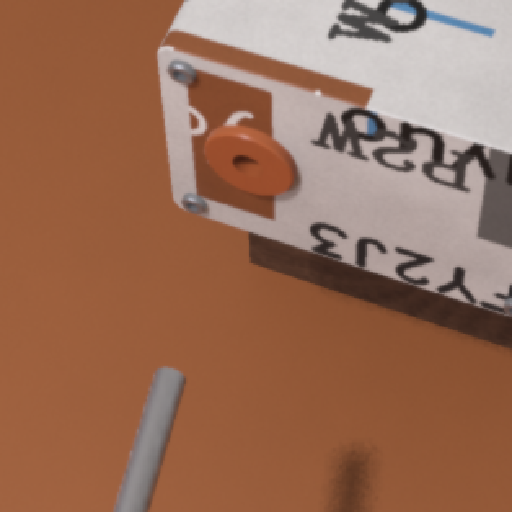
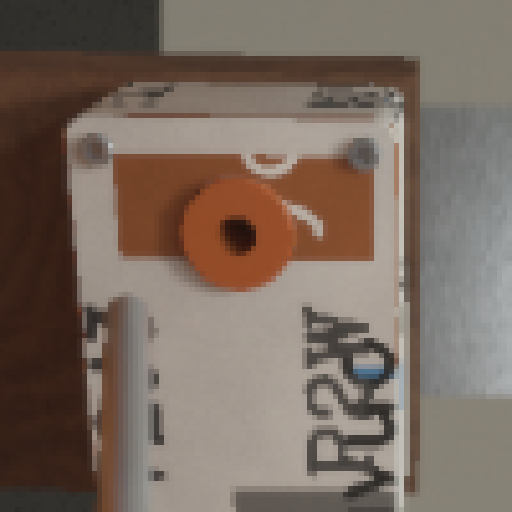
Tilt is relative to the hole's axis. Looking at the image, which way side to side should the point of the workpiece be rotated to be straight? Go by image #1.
Right
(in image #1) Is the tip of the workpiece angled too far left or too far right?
Too far left
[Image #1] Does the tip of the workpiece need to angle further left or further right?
Further right
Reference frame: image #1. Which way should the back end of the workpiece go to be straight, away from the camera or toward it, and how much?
Away from the camera, 12.1 degrees.
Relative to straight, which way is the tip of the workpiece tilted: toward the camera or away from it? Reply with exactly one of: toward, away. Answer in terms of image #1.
away
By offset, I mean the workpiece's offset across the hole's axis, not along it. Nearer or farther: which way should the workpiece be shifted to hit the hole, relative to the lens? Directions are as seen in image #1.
Nearer
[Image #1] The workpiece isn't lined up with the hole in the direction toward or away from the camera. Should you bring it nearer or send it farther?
Nearer
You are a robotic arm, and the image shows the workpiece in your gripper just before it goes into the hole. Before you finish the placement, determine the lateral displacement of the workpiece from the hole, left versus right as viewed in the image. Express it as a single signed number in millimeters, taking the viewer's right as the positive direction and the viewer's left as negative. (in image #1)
+4.3 mm
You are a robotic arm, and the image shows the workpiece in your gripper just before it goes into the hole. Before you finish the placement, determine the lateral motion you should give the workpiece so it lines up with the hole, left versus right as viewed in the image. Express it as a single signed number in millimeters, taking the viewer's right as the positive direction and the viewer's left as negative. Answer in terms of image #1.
-4.3 mm
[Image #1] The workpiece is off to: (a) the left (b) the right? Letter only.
b
